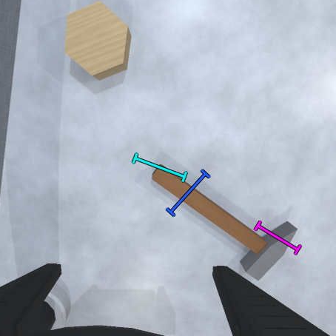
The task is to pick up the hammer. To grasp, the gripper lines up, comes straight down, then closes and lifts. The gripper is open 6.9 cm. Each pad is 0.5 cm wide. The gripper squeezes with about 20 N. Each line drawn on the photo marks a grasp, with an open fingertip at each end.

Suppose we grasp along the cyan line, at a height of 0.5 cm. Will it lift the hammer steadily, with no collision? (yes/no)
no
